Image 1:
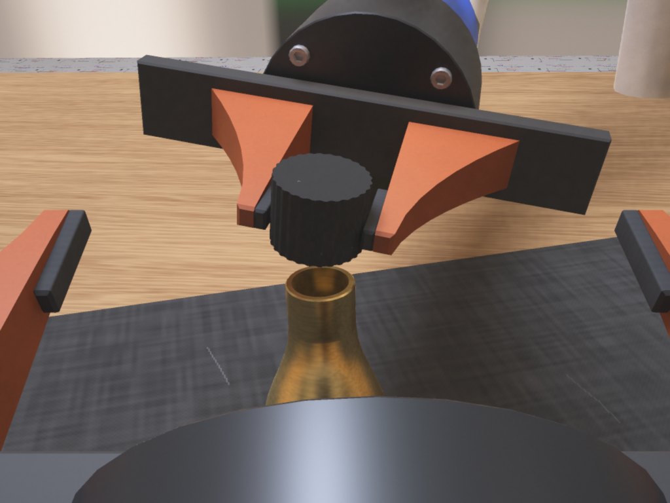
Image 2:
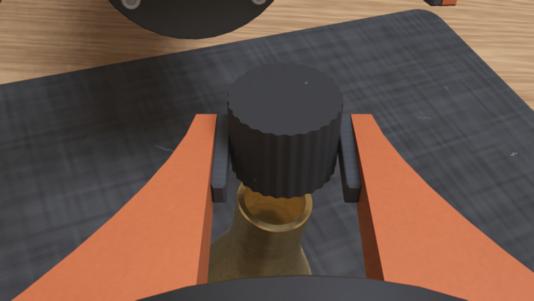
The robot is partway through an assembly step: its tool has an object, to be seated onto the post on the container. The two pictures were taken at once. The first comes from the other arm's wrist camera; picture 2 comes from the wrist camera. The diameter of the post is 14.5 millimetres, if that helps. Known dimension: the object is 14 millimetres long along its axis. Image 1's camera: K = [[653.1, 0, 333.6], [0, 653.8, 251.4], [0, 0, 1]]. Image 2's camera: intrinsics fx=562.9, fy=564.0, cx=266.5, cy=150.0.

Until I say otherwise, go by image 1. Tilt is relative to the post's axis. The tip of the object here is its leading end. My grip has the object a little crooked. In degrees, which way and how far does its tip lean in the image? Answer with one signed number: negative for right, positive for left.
6°
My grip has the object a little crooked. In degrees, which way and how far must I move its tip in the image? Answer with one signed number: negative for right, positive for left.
-6°
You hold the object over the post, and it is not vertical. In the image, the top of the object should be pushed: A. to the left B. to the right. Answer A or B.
A
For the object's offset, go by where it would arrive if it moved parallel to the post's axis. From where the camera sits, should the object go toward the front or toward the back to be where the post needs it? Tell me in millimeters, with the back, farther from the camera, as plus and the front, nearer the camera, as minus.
+1.1 mm
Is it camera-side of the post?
Yes.
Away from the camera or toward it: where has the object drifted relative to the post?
Toward it
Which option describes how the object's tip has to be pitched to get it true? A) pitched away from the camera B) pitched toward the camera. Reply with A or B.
B
